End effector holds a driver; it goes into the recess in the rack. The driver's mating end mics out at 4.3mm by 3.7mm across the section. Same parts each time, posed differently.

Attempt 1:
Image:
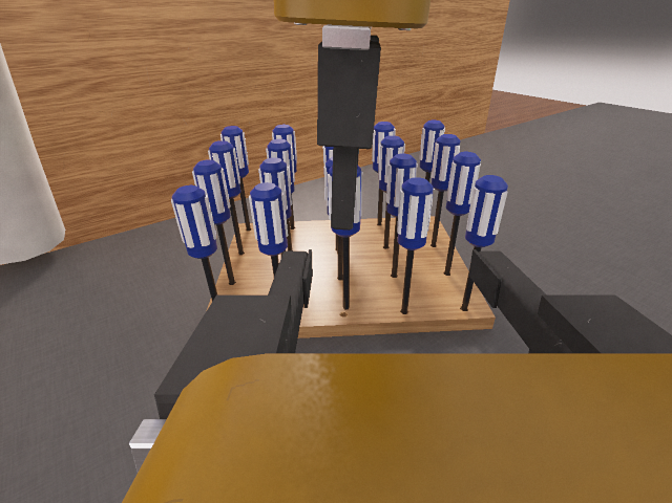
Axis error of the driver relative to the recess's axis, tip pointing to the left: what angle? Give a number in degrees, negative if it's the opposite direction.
0
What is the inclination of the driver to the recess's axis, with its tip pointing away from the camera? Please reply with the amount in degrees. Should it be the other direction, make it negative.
0
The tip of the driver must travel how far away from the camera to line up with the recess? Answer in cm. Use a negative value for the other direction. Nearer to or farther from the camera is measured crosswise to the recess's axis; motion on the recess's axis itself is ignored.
0.1
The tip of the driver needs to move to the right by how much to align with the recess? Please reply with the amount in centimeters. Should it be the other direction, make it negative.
-0.2
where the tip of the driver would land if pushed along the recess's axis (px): (346, 315)
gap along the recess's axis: 0.6 cm

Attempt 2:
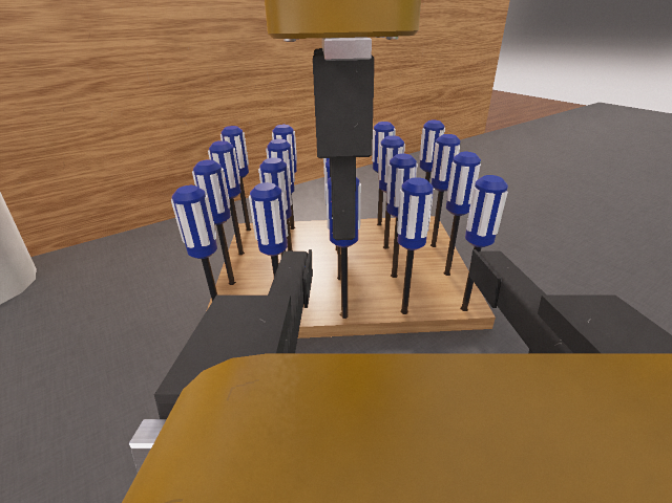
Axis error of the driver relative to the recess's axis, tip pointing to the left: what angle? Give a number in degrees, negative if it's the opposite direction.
0
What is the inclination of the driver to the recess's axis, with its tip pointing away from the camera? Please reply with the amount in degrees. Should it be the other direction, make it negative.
0
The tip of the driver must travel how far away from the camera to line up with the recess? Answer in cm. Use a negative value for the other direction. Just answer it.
0.4
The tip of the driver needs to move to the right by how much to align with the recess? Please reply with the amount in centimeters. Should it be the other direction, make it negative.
-0.1
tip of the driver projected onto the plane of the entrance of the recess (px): (344, 318)
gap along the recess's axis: 0.1 cm

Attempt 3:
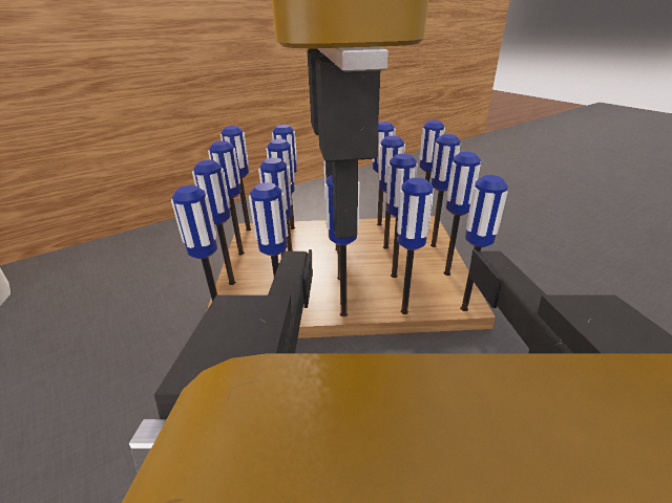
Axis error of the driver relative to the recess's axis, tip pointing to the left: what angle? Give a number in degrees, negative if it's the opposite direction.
0
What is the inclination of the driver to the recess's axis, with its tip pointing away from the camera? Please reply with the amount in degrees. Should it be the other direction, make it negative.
0
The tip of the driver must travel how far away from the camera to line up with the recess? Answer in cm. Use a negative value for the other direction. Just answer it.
0.0
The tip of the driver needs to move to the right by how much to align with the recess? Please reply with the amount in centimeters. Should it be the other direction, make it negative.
0.0
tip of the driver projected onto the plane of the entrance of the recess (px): (343, 314)
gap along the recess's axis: 0.0 cm

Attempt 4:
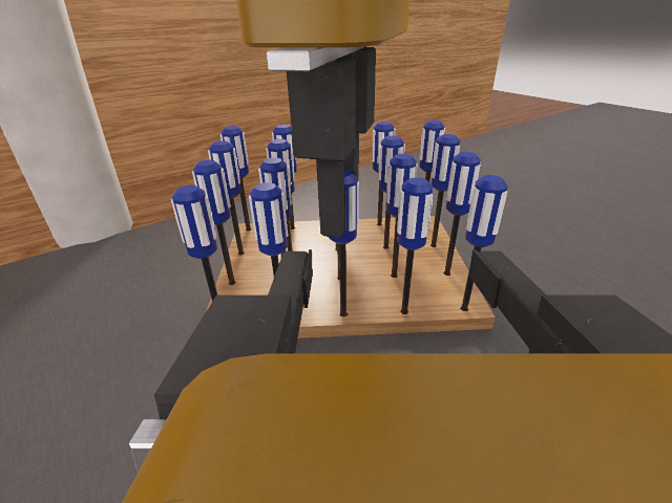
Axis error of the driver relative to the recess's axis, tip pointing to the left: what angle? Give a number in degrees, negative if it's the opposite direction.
0
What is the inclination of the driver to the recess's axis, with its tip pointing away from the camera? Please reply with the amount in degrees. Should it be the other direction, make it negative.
-1
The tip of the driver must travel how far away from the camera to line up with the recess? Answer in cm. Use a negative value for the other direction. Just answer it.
0.0
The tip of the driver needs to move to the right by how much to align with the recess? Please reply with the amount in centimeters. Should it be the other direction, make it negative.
0.0
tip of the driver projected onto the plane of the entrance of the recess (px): (343, 314)
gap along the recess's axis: 0.0 cm

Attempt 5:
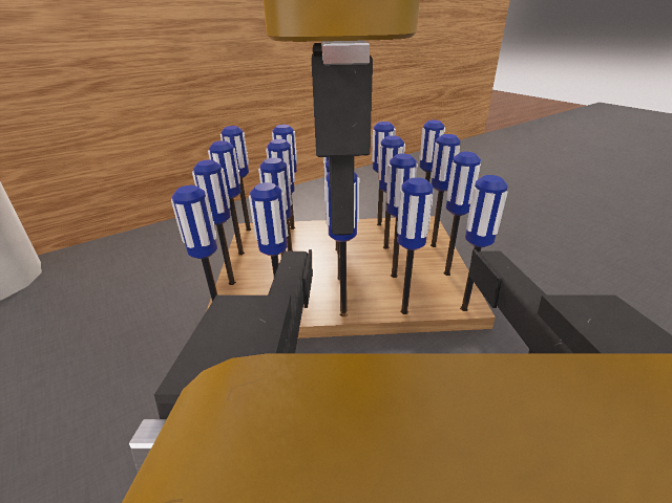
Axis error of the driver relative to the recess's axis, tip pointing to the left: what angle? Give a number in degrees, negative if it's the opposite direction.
0
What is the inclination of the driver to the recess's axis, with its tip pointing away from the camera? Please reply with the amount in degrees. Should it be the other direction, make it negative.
0
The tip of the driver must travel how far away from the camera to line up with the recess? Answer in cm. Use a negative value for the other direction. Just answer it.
0.0
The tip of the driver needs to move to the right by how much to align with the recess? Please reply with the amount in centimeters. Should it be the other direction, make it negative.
0.0
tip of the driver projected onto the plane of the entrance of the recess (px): (343, 314)
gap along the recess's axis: 0.2 cm

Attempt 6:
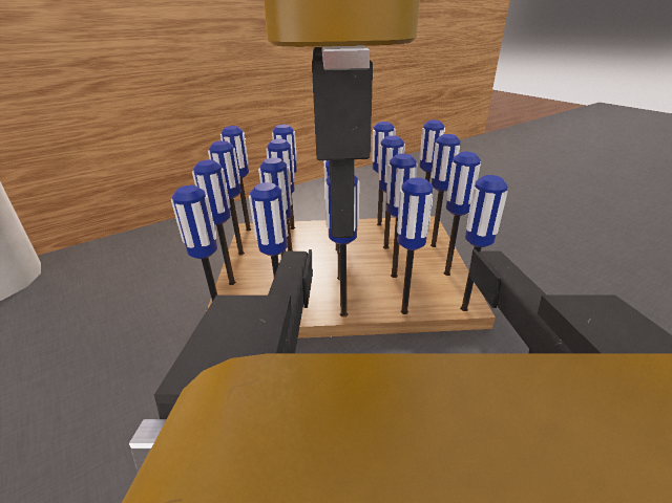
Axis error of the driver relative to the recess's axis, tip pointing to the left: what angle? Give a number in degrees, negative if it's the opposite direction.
0
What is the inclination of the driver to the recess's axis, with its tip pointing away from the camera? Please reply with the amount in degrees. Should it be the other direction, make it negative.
0
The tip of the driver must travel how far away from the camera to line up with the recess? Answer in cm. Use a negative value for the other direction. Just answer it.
0.0
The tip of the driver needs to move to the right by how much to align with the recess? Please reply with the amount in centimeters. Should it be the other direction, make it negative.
0.0
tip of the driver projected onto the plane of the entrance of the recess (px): (343, 314)
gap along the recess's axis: 0.1 cm

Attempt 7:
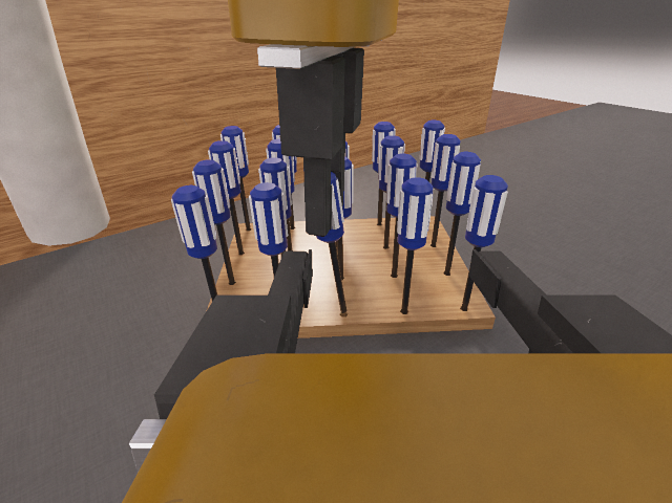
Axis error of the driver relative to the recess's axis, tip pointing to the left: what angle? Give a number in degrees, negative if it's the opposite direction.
-7
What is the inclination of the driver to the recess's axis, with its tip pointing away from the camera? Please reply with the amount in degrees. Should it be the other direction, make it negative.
-1
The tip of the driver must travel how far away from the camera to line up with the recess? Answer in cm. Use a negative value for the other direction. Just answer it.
-0.2
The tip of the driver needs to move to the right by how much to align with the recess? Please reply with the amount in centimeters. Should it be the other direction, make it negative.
0.0
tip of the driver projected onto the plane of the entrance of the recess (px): (343, 312)
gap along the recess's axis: 0.1 cm

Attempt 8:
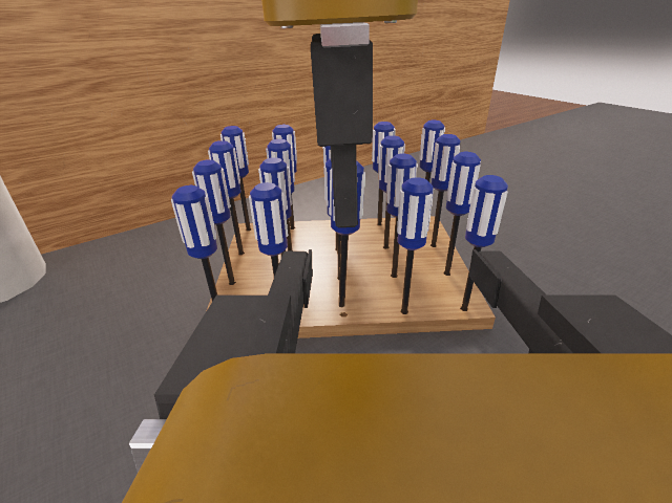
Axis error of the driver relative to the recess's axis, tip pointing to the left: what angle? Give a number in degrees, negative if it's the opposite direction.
3
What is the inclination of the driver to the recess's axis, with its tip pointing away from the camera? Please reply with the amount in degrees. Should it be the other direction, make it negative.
0
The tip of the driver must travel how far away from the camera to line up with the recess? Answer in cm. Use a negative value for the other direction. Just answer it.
-0.1
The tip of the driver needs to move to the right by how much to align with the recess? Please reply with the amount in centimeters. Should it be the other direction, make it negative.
0.1
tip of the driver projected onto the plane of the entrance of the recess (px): (341, 313)
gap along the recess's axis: 0.7 cm
